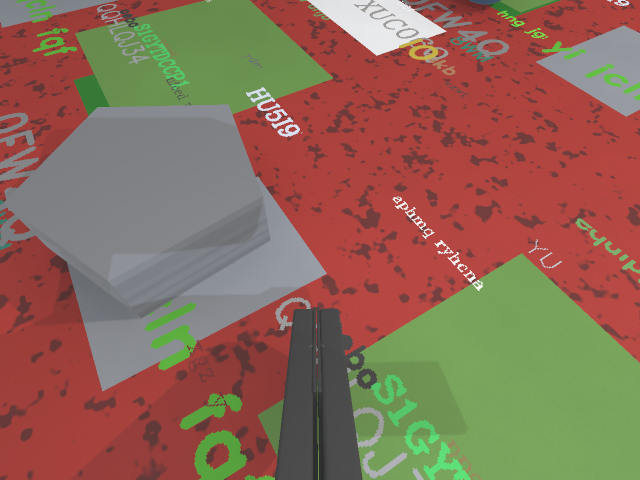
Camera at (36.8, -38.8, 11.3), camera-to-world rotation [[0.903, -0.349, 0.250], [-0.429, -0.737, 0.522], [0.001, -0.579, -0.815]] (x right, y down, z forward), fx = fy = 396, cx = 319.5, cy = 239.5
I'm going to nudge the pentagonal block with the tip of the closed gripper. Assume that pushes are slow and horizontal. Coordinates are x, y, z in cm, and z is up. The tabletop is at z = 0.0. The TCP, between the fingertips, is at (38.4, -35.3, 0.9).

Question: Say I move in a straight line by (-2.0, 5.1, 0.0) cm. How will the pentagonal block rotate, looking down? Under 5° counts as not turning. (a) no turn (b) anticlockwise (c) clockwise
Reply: a

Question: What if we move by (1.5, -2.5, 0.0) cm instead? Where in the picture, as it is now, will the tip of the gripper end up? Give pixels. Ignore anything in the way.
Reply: (413, 408)

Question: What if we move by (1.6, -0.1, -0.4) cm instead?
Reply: (367, 332)
